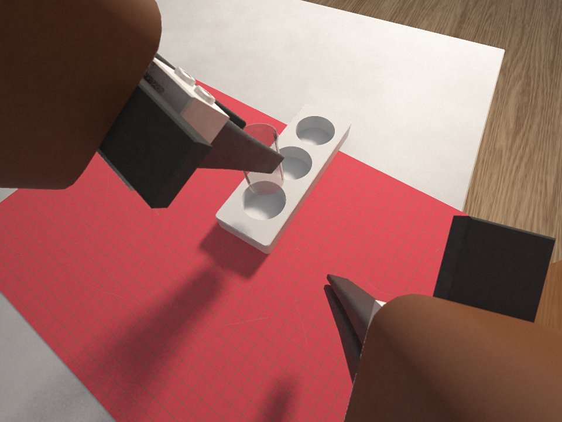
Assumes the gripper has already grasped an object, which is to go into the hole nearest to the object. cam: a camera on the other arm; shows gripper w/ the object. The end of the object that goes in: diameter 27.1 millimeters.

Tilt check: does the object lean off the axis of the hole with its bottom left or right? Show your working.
Bottom at [266, 181]
10 mm back along its center line: [263, 172]
If it were straight, that would be at [265, 173]
The difference has a component of 1.5 px left
At about 1.38 px/mm, that's 1.5 / 1.38 = 1.1 mm
Its tail end leans asin(1.1 / 10) = 6° that way, so its bottom points right
Answer: right
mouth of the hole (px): [263, 199]
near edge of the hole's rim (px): [266, 219]
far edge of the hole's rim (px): [260, 181]
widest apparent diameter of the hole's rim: 45 px
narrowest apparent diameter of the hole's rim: 39 px
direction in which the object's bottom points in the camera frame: [0.17, 0.59, 0.79]
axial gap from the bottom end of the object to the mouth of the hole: 29.9 mm
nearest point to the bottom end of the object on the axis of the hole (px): [260, 179]
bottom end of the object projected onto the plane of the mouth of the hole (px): [269, 201]
